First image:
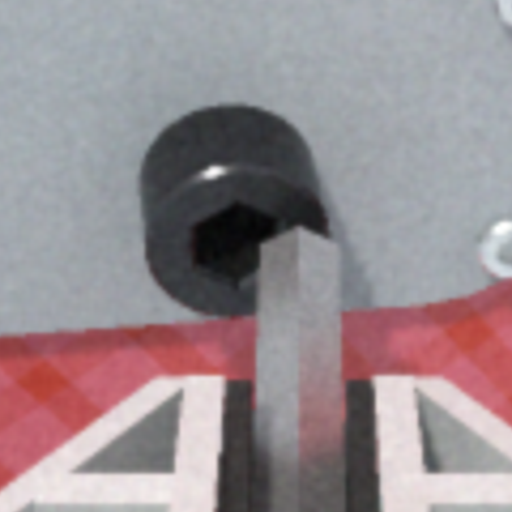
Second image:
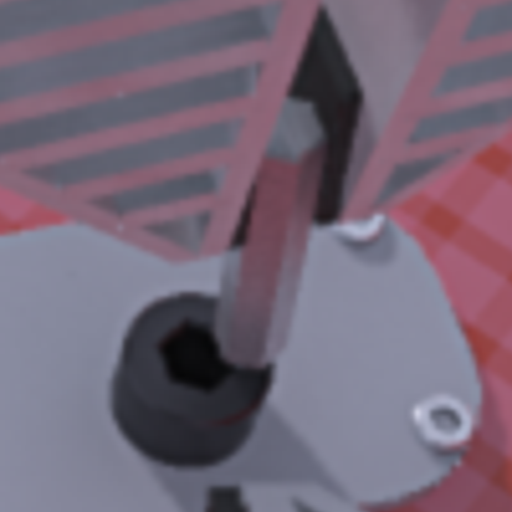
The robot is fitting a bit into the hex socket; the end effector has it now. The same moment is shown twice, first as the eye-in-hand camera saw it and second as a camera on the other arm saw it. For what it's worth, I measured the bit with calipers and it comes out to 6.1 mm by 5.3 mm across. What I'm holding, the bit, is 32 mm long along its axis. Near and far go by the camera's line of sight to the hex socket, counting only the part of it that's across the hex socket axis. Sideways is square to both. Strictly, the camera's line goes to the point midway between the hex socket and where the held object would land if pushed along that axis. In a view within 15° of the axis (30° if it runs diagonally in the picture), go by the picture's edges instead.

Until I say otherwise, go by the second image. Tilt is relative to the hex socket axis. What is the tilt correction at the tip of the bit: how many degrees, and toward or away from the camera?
4° toward the camera
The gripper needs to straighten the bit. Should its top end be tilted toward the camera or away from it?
away
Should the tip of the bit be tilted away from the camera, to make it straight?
No
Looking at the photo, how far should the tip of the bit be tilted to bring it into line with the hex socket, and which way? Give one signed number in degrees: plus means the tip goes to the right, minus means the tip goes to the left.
-6°
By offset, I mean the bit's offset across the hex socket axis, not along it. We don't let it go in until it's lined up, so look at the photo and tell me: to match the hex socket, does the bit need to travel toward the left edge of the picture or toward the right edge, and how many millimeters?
Toward the left edge, 3 mm
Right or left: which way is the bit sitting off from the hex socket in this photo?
right
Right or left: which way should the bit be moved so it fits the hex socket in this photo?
left
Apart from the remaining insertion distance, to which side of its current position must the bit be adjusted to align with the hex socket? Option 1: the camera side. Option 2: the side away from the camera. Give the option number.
1
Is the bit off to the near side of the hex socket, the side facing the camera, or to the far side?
far
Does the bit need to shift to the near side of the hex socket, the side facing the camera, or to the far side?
near
